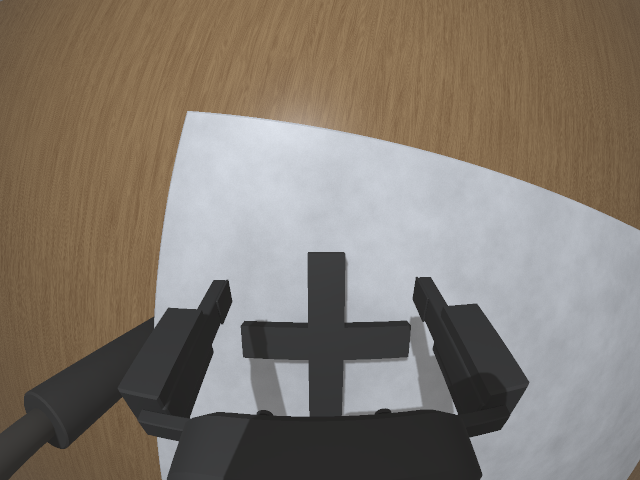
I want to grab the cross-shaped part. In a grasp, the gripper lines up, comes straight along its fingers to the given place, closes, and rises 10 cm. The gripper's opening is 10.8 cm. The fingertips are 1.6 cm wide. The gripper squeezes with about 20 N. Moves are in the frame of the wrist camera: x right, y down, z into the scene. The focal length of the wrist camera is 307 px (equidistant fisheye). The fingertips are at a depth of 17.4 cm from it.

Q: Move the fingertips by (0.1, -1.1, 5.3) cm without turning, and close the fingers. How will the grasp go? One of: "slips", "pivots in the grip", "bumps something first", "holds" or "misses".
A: holds
